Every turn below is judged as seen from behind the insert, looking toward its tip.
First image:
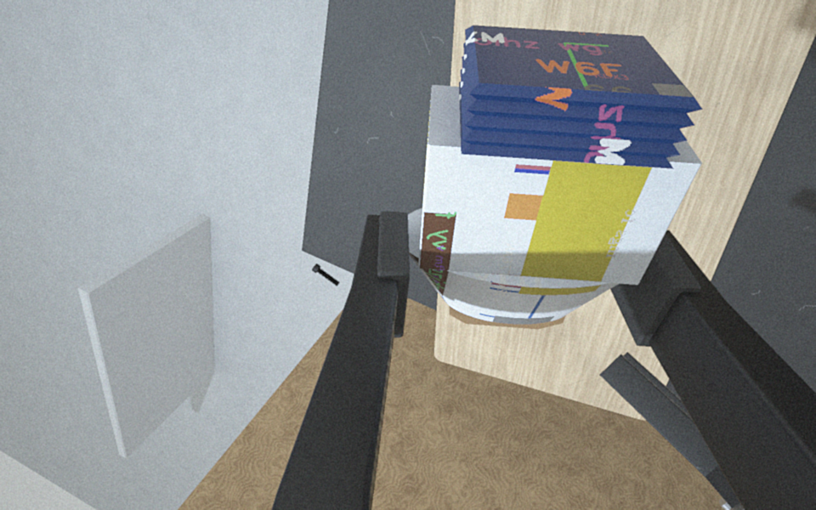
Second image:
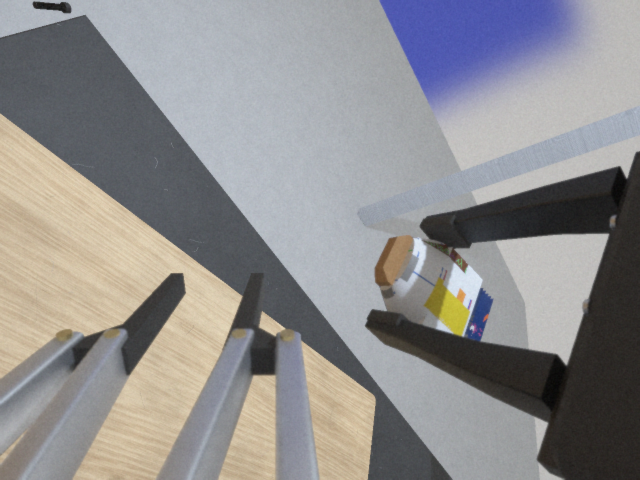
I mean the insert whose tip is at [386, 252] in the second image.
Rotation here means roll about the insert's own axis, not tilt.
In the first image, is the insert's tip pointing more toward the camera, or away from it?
away
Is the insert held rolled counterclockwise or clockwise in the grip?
clockwise
